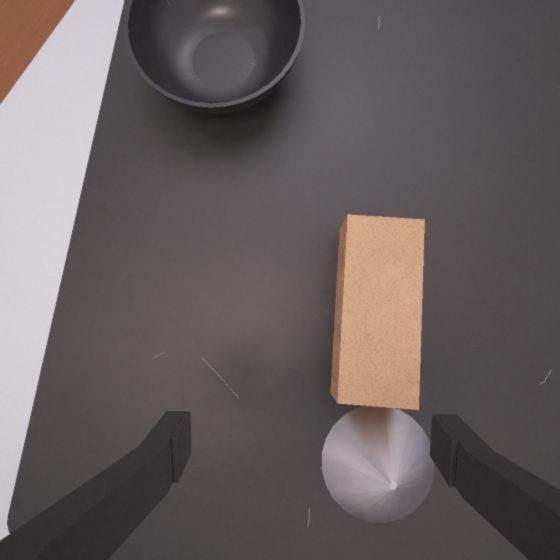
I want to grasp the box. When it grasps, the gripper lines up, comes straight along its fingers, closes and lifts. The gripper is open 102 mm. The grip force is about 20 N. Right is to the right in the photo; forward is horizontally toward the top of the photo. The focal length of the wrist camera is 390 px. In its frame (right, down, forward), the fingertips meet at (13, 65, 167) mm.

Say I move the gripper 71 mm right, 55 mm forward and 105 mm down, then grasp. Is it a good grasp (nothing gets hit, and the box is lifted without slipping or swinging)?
Yes.

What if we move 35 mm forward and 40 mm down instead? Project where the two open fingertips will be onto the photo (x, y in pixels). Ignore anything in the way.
(211, 344) and (400, 345)

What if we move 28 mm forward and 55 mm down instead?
(215, 355) and (393, 357)

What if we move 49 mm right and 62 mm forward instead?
(304, 288) and (535, 289)

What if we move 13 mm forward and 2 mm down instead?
(193, 399) and (427, 402)
